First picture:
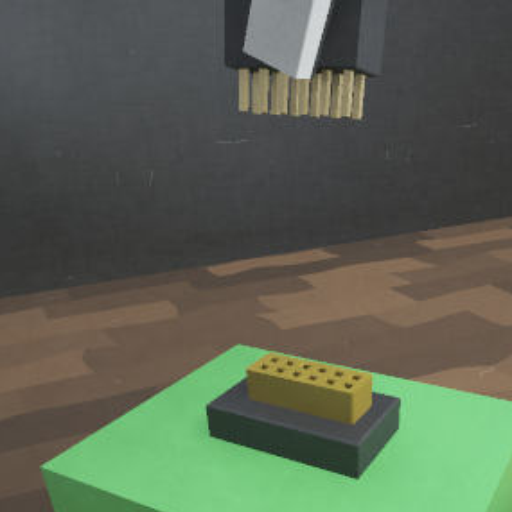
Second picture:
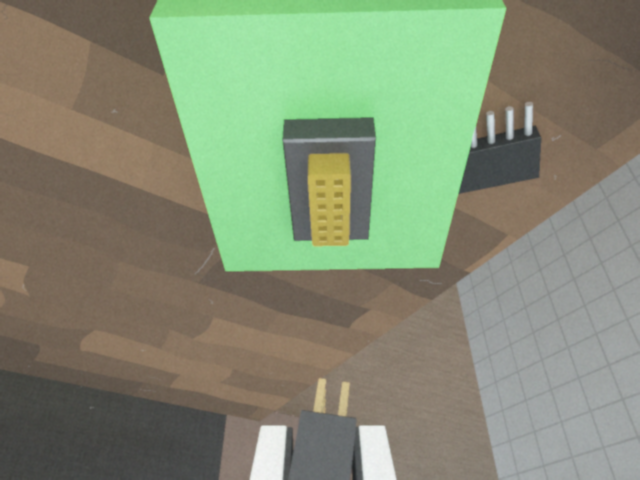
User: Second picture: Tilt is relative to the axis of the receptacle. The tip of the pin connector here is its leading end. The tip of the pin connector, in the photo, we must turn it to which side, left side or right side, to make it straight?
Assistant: left
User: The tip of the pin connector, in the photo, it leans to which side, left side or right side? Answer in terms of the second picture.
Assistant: right
